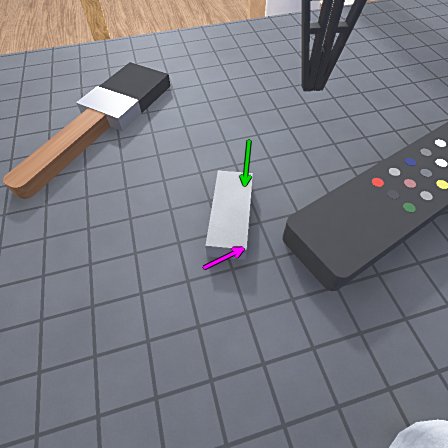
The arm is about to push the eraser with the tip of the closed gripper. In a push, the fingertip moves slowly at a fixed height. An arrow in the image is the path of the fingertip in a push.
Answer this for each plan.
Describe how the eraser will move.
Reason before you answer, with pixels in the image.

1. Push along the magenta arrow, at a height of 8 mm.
Center of mass: (230, 212)
Path: (204, 267) to (242, 249)
Looking along the push, its line passes 27 mm right of the center of mass.
Pushing on the right turns it counterclockwise.
Answer: It slides, and turns counterclockwise by about 15° (seen from above).
